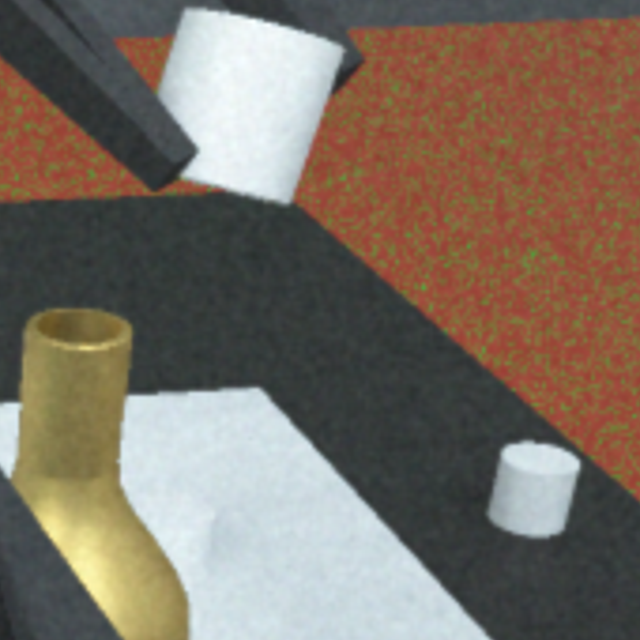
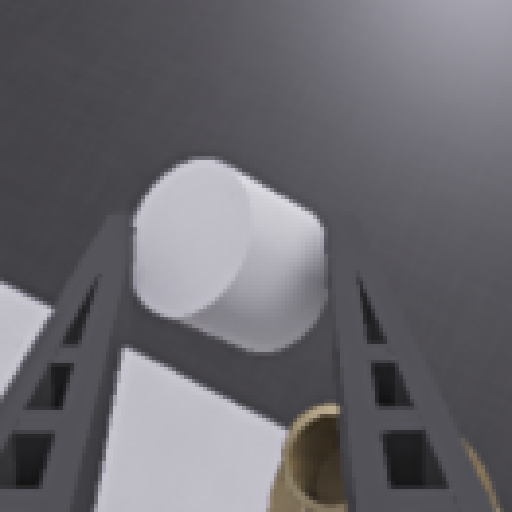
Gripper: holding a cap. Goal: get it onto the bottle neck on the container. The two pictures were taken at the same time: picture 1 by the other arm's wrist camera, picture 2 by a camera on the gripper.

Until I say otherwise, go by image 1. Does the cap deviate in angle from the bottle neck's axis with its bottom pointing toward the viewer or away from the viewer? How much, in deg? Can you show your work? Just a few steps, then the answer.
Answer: If it were straight, the cap would be seen about 73° from end-on
It's seen about 90° from end-on
Its tail end leans 90 - 73 = 17° away from the viewer, so its bottom points toward the viewer
Final answer: 17° toward
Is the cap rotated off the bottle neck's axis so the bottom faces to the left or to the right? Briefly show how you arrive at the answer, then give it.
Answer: Bottom at (210, 185)
10 mm back along its center line: (239, 100)
If it were straight, that would be at (220, 100)
The difference has a component of 19.6 px to the right
At about 9.13 px/mm, that's 19.6 / 9.13 = 2.1 mm
Its tail end leans asin(2.1 / 10) = 12° that way, so its bottom points to the left
Final answer: Left
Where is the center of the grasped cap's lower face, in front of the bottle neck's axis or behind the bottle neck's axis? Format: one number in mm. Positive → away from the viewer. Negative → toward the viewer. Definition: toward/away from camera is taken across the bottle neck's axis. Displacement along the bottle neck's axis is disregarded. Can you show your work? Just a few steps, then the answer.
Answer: Image 1: bottom at (210, 185), bottle neck at (79, 326)
Image 2: bottom at (273, 276), bottle neck at (330, 458)
Let g be the gap along the axis, d the offset away from image 1's camera, and s the offset to the right in image 1
s ≈ 13.8 mm
In image 1 it looks 17.1 mm out along the axis: 0.93 g + 0.37 d - 0.01 s = 17.1
In image 2 it looks 7.9 mm across the axis (right is positive): -1.0 d - 0.09 s = 7.9
Solving: g = 22.2 mm, d = -9.1 mm
Final answer: -9.1
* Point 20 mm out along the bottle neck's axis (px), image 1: (92, 176)
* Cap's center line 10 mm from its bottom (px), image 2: (227, 254)
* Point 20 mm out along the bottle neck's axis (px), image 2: (299, 418)
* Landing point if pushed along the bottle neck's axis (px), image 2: (308, 333)
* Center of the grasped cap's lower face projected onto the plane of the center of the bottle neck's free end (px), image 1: (188, 362)
